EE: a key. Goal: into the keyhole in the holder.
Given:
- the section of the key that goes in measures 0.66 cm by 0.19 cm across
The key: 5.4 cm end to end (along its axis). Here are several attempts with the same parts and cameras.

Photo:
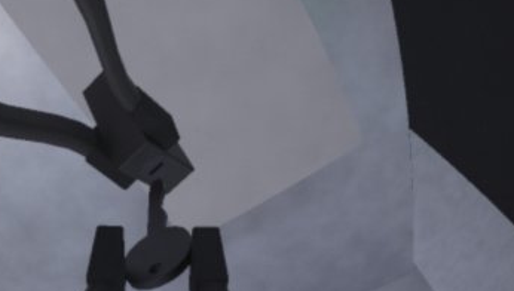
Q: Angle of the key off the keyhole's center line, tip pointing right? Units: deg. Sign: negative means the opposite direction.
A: 13.3

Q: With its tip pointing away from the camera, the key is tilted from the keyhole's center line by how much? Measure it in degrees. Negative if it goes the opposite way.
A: 26.9

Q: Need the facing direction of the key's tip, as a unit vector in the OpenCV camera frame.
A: [0.01, -0.38, 0.92]

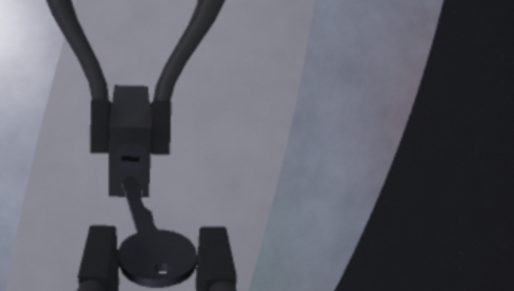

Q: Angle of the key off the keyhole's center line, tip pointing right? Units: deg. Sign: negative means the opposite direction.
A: -9.7

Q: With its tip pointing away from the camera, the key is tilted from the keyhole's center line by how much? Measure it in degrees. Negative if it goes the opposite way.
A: -1.1

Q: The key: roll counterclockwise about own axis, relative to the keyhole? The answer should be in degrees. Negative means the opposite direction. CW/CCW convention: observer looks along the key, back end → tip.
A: 2.4

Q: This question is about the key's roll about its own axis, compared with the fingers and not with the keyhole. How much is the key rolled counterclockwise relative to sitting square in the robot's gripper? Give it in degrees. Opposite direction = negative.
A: -0.2

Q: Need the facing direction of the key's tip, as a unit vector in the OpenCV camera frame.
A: [-0.22, -0.40, 0.89]

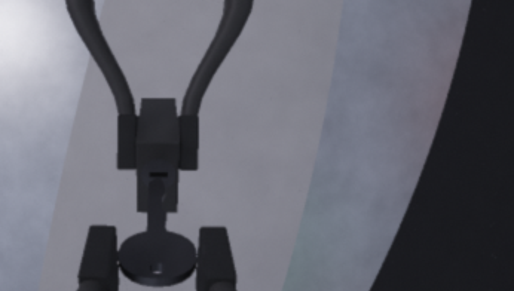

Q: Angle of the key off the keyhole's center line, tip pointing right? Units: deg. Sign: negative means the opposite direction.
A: 0.0

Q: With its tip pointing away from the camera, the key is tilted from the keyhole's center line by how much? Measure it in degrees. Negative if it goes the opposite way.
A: 0.0

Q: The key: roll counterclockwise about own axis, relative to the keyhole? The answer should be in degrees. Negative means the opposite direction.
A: 0.0

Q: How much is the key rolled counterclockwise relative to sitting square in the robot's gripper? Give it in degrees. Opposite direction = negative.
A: 0.0

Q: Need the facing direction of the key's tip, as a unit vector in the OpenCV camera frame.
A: [0.01, -0.38, 0.92]

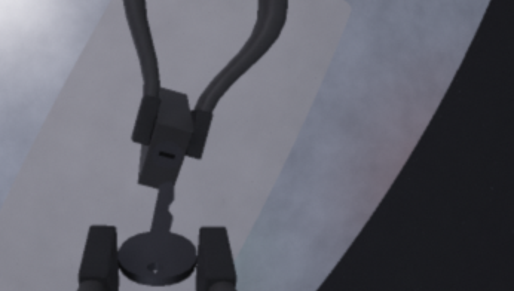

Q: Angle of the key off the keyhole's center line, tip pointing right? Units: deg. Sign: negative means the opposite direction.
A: 5.2

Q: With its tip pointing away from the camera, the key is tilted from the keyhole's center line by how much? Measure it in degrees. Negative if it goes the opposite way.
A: 1.9

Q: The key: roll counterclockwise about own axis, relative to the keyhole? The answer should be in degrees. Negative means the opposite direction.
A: 16.6

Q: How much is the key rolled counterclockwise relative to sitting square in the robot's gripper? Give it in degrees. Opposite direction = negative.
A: 0.7

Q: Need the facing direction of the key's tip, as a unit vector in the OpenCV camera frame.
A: [0.10, -0.35, 0.93]

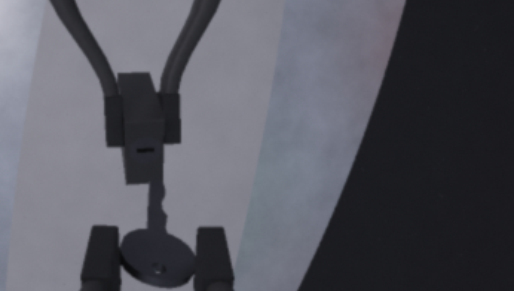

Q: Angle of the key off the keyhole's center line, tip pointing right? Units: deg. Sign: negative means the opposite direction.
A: 6.7

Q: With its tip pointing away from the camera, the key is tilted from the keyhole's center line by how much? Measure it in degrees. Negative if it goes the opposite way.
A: 8.6

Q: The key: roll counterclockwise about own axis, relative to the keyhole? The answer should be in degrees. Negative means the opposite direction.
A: -15.8

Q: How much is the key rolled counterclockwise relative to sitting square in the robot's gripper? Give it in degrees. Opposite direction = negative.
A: -15.8

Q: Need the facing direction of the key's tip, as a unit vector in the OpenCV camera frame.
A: [0.01, -0.38, 0.92]

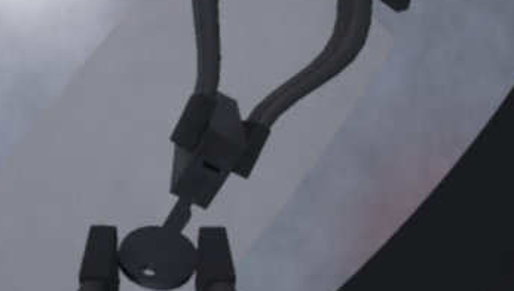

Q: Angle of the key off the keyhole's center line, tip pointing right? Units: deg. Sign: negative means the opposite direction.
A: 17.6

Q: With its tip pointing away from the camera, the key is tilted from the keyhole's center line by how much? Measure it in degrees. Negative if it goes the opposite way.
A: -3.6

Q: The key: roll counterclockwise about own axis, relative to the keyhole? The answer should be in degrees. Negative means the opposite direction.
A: 17.8

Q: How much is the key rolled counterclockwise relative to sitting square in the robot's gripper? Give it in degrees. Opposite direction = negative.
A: -7.1

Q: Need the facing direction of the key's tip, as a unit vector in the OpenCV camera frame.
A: [0.38, -0.44, 0.81]

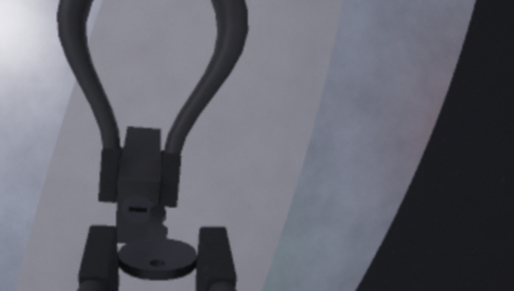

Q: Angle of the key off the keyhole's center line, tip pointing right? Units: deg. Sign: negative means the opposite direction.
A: 1.4

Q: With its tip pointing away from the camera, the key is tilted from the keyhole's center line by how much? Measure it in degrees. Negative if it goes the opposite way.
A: 13.6

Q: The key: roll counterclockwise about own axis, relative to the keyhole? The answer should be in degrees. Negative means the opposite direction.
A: 4.4

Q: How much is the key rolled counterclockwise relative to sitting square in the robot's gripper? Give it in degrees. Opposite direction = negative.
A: -0.1

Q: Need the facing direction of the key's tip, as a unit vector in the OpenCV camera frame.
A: [0.02, -0.15, 0.99]

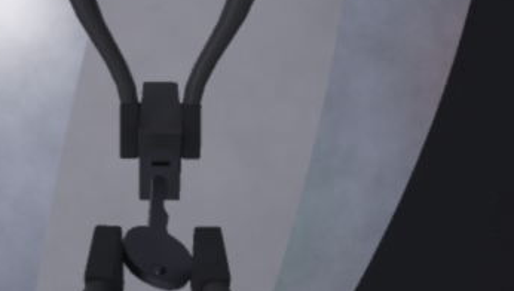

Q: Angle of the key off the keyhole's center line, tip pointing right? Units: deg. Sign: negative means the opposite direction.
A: 1.1

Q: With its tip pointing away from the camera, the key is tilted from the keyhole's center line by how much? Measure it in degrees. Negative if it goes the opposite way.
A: 3.0

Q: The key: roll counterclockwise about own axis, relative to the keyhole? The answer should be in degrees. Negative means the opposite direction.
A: -26.2

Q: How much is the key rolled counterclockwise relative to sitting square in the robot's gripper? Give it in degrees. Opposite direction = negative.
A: -26.2

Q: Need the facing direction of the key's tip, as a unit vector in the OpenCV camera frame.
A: [0.03, -0.41, 0.91]
